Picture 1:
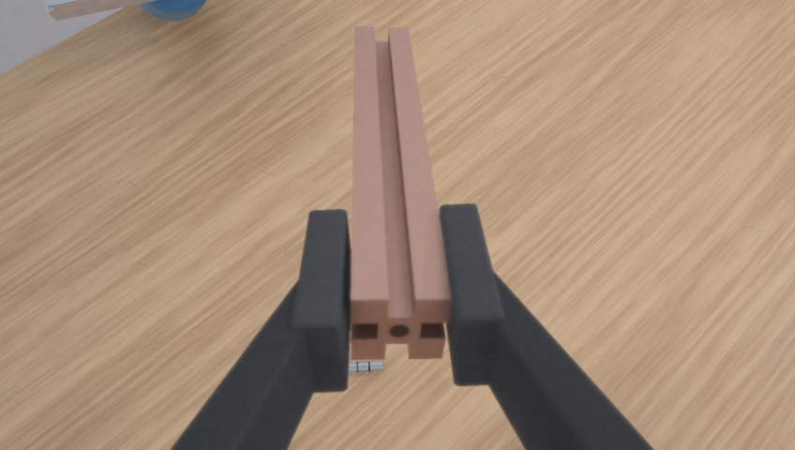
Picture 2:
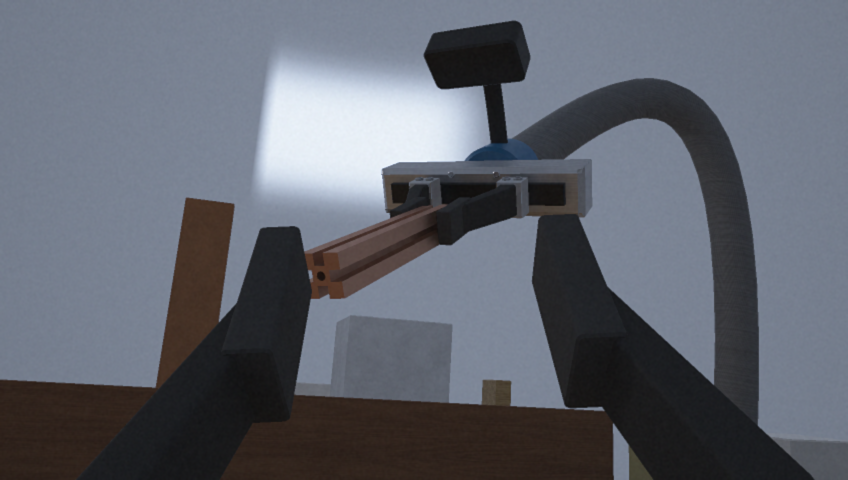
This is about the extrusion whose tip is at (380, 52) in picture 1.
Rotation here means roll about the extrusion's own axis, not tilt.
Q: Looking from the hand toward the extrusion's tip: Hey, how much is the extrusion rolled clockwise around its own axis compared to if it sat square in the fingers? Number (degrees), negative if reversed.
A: 5

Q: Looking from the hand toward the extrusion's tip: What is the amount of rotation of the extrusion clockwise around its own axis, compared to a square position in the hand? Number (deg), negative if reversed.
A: 5

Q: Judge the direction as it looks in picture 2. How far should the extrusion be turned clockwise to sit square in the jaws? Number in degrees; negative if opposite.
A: 5

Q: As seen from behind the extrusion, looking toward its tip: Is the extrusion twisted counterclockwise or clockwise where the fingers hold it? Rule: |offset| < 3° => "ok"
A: clockwise

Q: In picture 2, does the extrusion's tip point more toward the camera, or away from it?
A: toward
